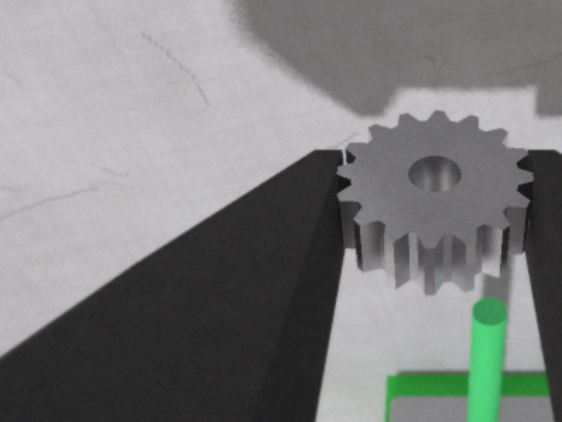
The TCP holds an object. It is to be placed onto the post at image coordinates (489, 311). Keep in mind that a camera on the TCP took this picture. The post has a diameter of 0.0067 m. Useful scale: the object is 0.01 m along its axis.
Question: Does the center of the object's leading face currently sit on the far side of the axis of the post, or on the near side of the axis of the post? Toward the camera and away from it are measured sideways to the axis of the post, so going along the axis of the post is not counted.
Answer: near side

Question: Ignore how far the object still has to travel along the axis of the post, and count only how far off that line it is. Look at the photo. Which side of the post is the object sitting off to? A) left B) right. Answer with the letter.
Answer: A

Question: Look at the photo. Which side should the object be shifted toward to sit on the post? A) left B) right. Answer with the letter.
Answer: B

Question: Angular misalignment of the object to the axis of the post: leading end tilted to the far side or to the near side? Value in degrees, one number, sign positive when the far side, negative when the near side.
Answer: 0
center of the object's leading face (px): (434, 221)
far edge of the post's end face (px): (489, 297)
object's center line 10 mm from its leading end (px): (434, 175)
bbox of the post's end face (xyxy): [472, 297, 507, 325]
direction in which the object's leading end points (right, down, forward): [0.00, 0.74, 0.67]
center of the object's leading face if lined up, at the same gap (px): (497, 186)
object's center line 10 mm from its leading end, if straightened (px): (434, 175)
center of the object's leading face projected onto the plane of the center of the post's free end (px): (434, 345)
